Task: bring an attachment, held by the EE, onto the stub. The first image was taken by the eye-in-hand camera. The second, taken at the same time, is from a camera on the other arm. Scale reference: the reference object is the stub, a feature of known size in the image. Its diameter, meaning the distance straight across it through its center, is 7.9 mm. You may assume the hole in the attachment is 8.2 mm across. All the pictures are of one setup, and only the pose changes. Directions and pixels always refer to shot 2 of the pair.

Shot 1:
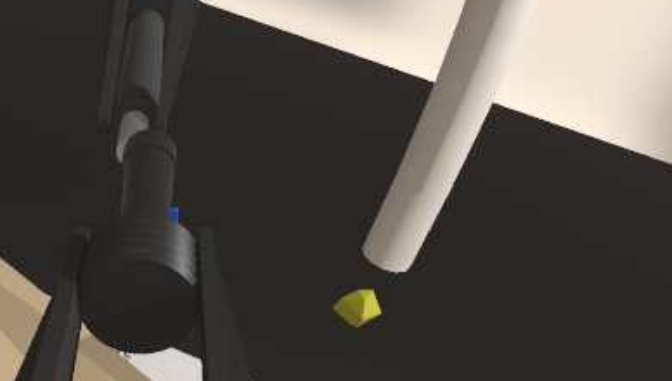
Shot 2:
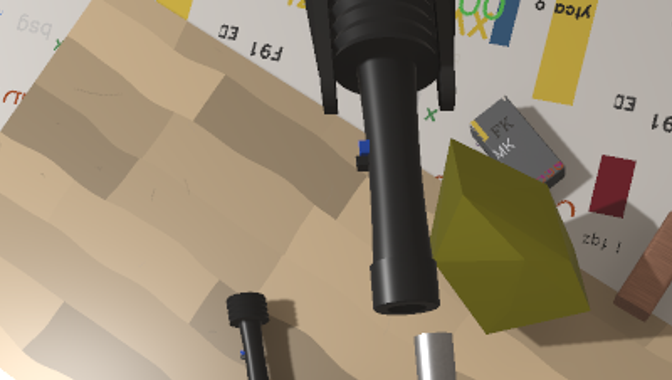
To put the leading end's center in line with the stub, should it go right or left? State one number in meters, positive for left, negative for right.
-0.0048
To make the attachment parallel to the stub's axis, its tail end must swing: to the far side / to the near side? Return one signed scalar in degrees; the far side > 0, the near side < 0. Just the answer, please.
0
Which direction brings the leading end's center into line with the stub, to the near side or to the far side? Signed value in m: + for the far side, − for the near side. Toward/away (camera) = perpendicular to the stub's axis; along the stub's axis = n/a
0.0027

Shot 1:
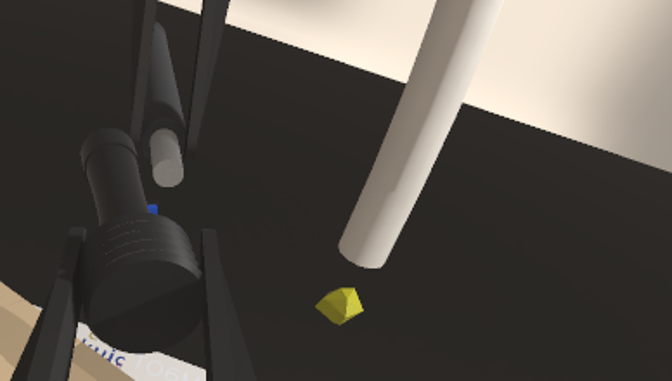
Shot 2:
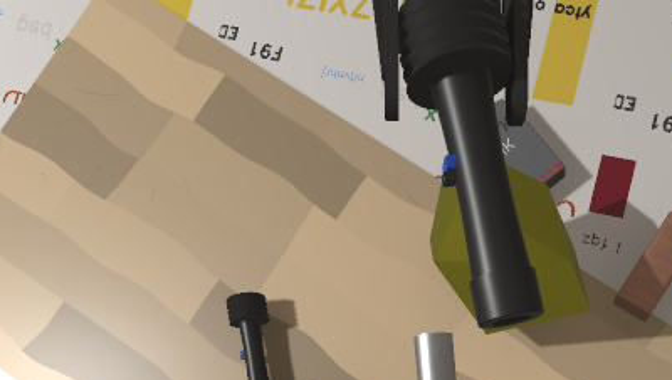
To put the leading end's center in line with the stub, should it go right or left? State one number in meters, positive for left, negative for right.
0.0159
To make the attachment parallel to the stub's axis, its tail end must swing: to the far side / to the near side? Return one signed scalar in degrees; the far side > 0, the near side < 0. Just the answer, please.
1
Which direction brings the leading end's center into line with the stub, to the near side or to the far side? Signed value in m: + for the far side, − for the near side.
0.0043

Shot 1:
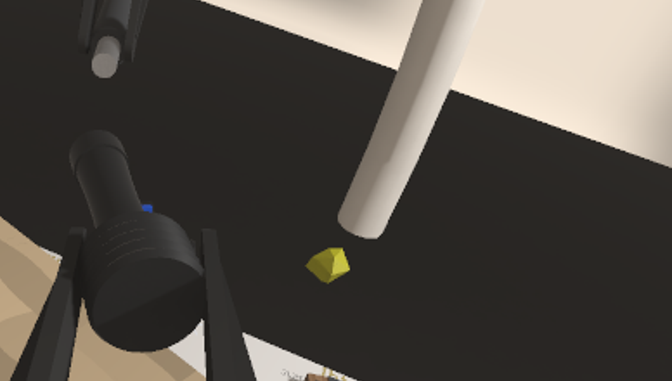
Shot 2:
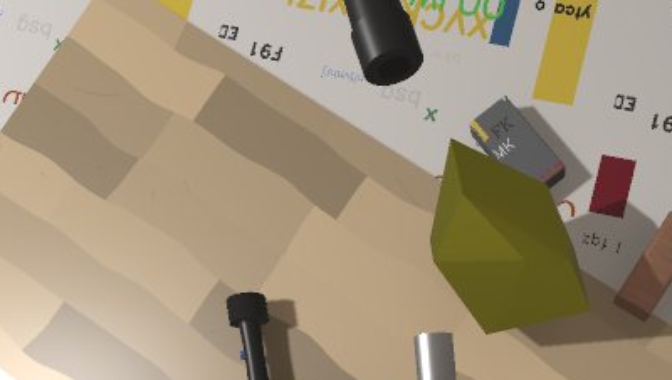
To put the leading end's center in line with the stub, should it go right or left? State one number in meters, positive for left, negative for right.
-0.0032
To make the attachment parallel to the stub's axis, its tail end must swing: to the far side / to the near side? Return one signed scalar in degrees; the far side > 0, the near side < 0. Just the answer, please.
1
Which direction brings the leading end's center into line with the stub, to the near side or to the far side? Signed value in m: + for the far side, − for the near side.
-0.0035

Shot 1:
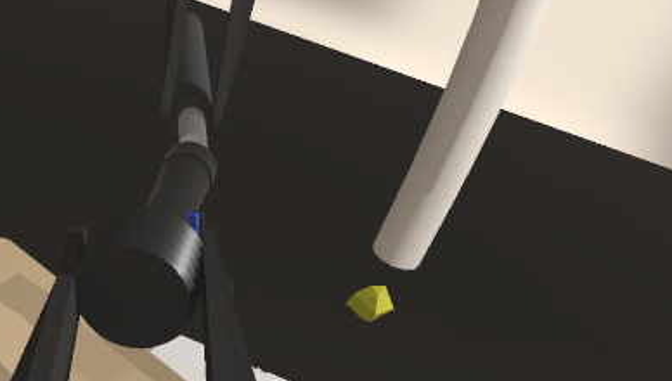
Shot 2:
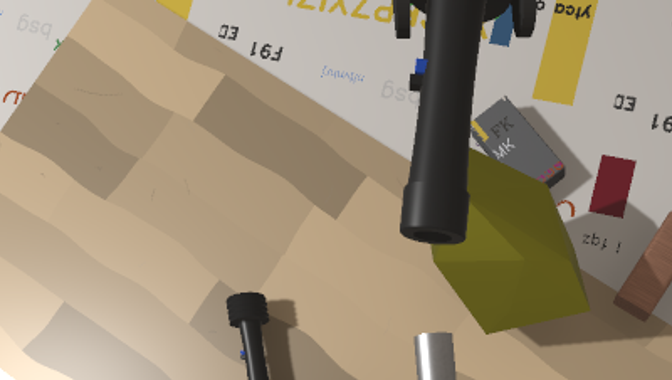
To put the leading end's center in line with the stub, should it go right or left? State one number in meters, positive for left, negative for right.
0.0016
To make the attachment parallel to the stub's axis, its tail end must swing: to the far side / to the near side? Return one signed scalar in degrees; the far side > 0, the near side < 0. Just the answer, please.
3
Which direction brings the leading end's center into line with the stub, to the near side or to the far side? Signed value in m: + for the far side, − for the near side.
0.0031
